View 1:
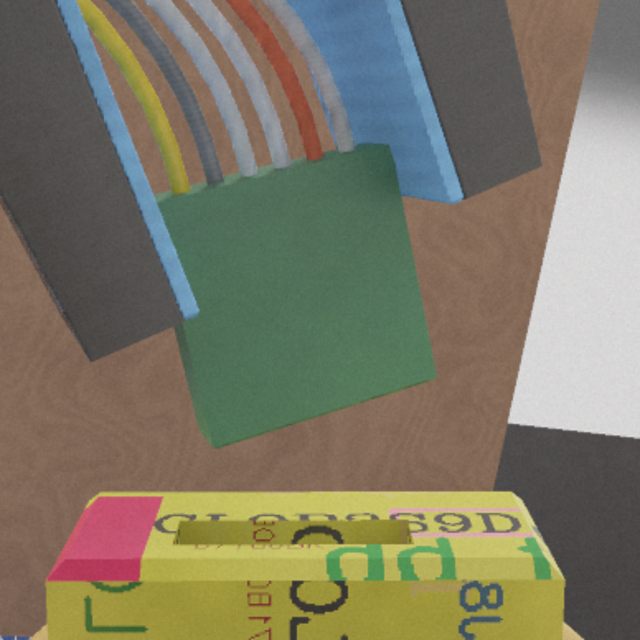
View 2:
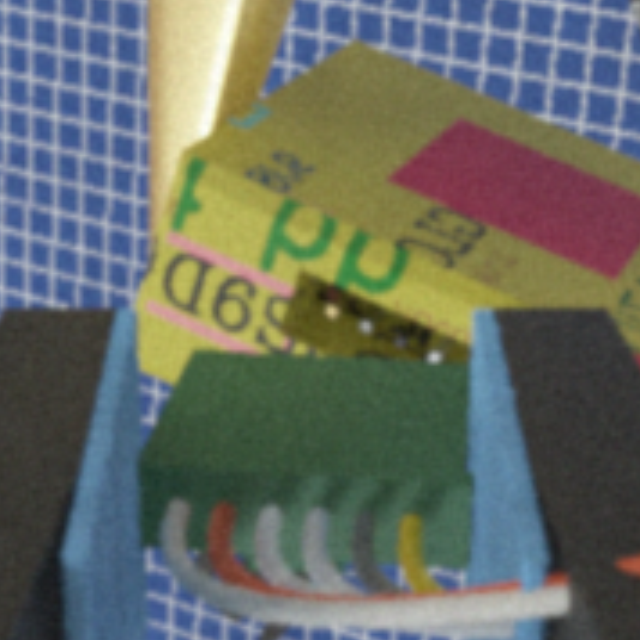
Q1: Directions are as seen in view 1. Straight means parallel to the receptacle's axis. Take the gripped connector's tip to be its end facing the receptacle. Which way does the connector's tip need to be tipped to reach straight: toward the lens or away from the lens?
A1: Toward the lens, by 4°.
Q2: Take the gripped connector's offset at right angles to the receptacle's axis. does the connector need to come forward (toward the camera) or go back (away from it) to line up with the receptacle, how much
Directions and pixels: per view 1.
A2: back, 1 mm
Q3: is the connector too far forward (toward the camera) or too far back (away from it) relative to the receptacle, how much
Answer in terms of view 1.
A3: too far forward, 1 mm
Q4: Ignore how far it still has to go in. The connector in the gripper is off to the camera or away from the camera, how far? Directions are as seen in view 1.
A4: To the camera, 1 mm.
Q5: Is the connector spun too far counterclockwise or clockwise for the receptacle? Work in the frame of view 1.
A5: Counterclockwise
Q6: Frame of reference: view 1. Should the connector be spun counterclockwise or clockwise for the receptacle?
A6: Clockwise
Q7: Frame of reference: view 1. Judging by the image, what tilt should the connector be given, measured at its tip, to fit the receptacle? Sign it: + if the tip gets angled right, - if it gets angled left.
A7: -12°
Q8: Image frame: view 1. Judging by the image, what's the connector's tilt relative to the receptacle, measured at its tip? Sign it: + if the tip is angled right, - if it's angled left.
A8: 12°
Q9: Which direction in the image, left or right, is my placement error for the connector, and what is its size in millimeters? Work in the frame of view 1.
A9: Right, 2 mm
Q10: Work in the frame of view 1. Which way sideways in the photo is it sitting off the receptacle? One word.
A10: right
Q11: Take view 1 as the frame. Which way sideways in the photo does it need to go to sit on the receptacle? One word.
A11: left
